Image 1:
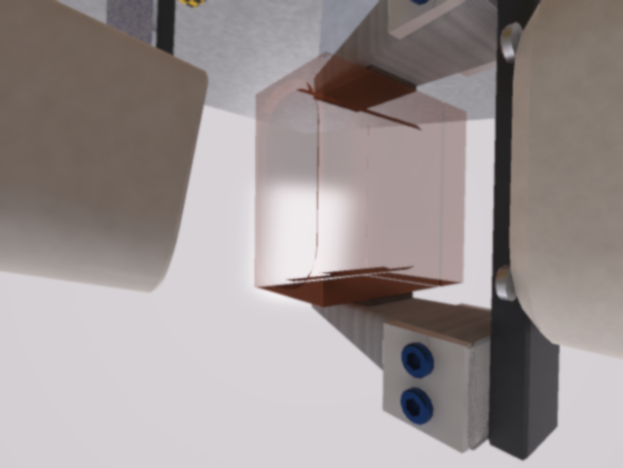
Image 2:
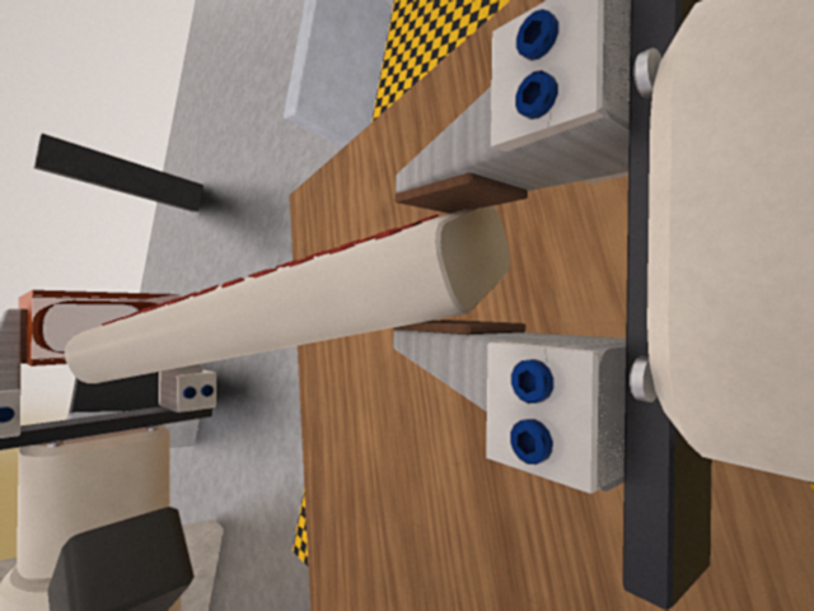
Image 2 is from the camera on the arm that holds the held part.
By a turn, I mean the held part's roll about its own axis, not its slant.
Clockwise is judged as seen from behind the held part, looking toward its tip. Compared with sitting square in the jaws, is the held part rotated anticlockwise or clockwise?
Anticlockwise
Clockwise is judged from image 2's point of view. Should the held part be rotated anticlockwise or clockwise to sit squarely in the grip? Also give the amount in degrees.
19° clockwise
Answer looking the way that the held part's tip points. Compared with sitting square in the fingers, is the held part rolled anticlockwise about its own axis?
Yes
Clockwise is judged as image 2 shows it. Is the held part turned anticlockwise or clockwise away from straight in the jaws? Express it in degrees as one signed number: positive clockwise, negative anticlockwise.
-19
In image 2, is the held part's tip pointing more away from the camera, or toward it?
Away
